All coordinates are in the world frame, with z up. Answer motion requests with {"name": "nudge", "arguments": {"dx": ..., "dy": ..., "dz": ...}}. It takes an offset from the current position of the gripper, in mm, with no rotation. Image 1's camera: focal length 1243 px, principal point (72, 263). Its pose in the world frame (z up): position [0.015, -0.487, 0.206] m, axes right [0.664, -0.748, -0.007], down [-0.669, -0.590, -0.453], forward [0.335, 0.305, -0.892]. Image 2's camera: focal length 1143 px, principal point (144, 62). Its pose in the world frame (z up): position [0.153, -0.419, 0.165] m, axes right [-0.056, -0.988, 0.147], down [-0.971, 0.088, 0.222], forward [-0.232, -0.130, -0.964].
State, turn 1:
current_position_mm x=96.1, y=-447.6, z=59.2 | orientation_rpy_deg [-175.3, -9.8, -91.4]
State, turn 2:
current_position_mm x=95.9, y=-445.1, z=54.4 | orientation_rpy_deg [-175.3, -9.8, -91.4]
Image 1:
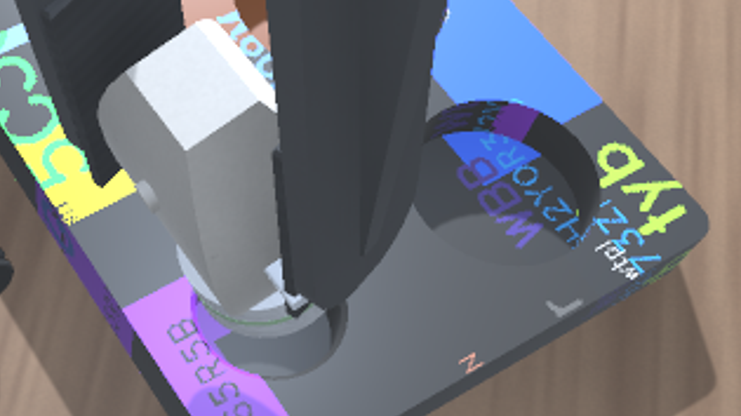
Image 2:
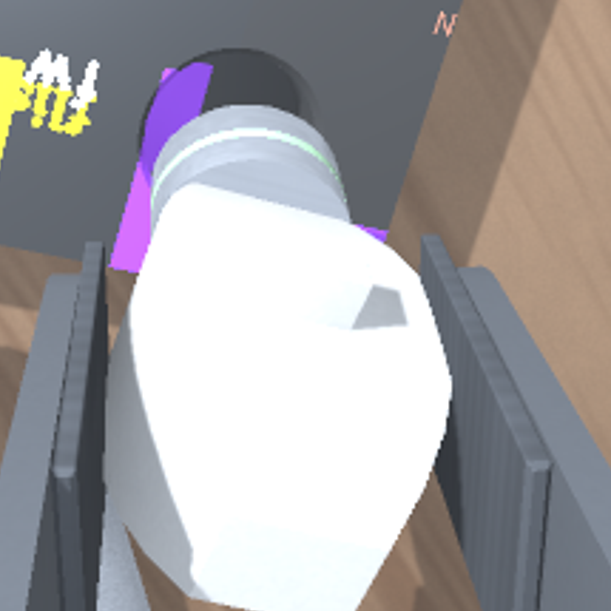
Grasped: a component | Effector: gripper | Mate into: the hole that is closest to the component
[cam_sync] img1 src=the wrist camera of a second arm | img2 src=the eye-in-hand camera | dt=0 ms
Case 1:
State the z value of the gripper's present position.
54.4
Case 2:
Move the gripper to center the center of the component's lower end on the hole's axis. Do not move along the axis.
{"name": "nudge", "arguments": {"dx": 1.2, "dy": -1.6, "dz": 0.0}}
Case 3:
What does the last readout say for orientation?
[-175.3, -9.8, -91.4]
